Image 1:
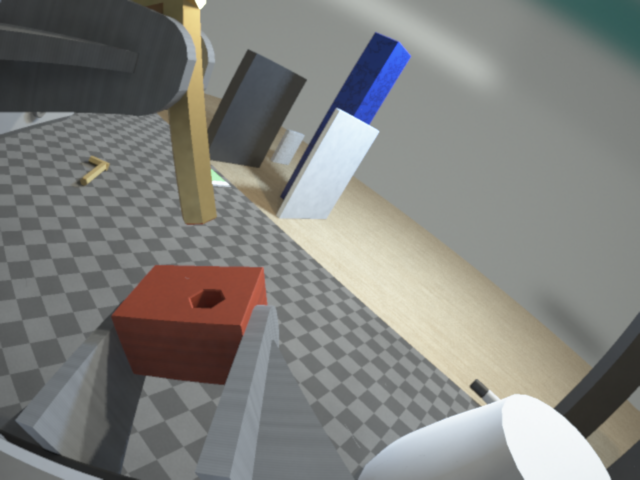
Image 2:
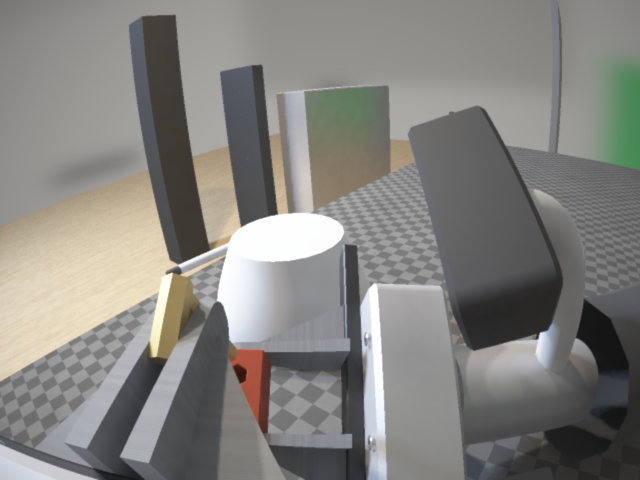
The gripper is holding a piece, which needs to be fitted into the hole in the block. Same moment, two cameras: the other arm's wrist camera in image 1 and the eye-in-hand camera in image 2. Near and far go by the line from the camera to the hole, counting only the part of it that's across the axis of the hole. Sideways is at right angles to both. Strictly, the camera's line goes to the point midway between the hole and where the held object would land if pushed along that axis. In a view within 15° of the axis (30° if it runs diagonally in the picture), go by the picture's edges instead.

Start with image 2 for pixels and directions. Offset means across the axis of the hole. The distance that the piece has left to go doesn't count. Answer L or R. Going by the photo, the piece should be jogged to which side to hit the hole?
L
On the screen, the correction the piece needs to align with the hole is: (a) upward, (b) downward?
(b) downward
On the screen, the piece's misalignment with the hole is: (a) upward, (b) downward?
(a) upward
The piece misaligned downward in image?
No
